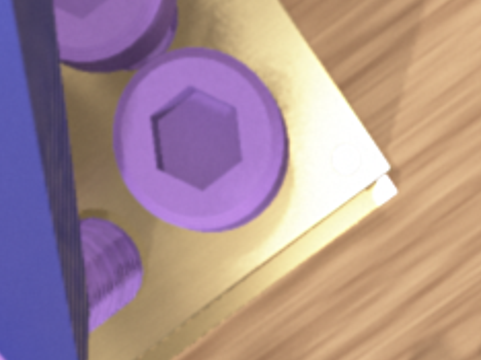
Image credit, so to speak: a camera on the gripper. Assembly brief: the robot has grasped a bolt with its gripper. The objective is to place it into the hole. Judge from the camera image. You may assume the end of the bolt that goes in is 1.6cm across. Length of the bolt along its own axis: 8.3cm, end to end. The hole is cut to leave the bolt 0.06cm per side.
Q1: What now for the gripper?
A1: Swing the bolt's rear end 10 degrees toward the top of the picture, pivoting on its tip. Shift the bolt 0.6 mm toward the top of the picture. Then guide it straight in.
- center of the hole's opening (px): x=97, y=261
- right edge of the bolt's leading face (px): x=140, y=265

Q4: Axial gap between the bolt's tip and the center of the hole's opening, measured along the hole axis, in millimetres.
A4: Hard to tell from nearly end-on: probably 0 to 15 mm. A look from the side would settle it.
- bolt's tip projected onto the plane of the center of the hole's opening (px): x=100, y=265
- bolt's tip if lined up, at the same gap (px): x=94, y=261
